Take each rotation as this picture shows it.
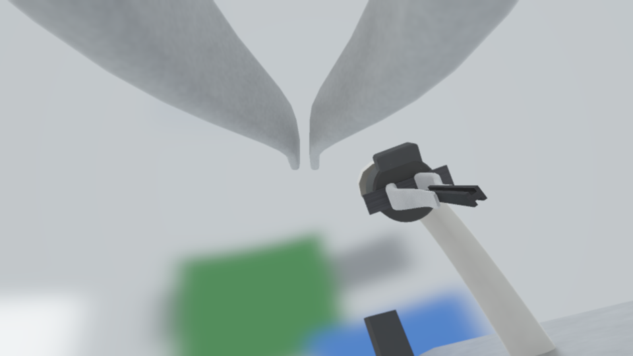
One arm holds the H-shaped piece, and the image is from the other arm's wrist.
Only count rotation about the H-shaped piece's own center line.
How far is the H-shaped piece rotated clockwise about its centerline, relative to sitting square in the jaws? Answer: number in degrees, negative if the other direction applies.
-15.6
